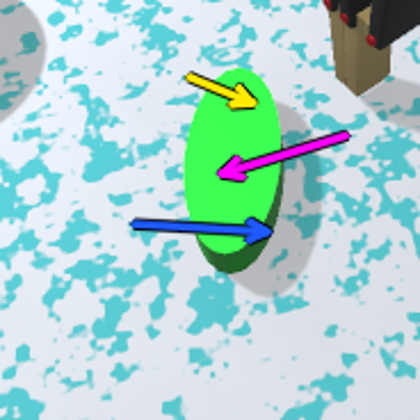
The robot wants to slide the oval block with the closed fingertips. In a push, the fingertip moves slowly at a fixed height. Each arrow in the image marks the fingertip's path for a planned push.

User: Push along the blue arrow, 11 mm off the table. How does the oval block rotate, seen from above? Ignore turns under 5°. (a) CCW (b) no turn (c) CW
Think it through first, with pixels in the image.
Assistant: The push goes from (135, 224) to (267, 231).
In the image, it goes mostly right.
The center of mass is at (235, 166). Projected to the push's height, it's at (234, 162).
The push's line passes below the center of mass.
Pushing right, below the center of mass, turns it counterclockwise.
Answer: a
